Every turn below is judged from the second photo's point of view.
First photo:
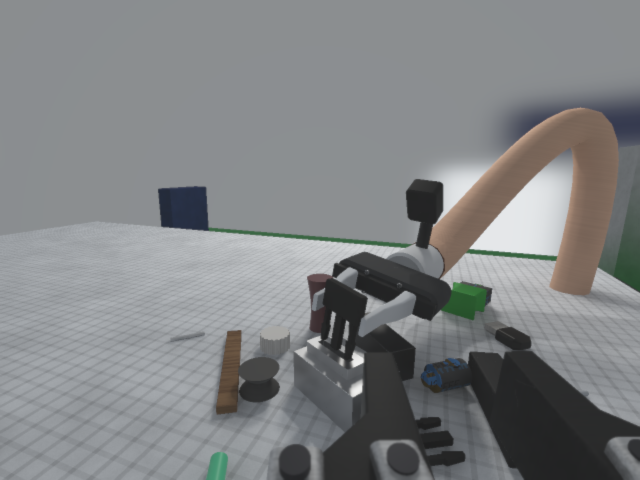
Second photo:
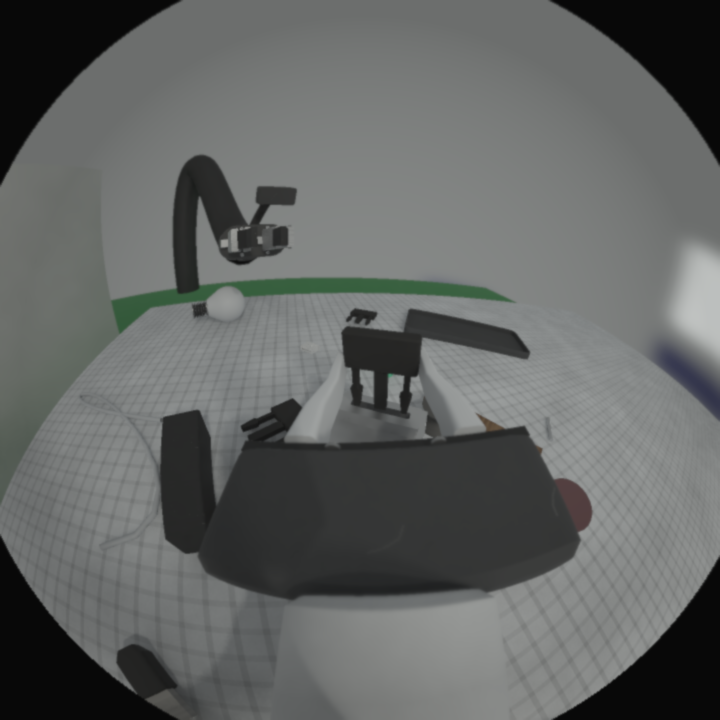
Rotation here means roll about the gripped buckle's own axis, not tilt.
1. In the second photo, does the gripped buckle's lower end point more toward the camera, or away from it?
away

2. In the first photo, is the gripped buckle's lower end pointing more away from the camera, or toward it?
away

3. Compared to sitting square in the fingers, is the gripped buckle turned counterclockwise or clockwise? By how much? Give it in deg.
clockwise, 15°

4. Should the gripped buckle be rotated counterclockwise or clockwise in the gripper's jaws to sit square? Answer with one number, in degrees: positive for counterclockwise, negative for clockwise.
15
